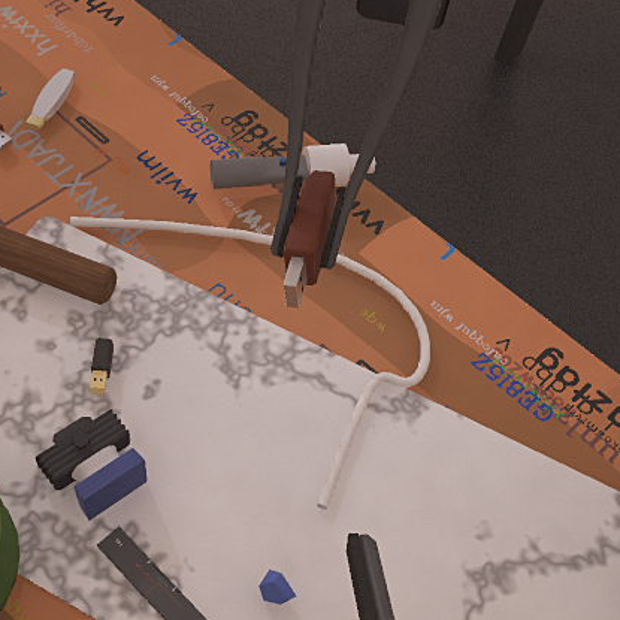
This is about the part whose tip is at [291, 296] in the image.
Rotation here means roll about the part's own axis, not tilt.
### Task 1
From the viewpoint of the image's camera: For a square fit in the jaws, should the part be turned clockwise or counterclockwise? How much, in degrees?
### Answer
13° clockwise
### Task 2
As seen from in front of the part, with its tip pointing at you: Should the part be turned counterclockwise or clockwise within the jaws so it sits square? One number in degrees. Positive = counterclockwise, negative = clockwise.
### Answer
-13
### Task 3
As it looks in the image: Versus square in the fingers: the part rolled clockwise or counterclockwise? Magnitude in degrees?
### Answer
13° counterclockwise
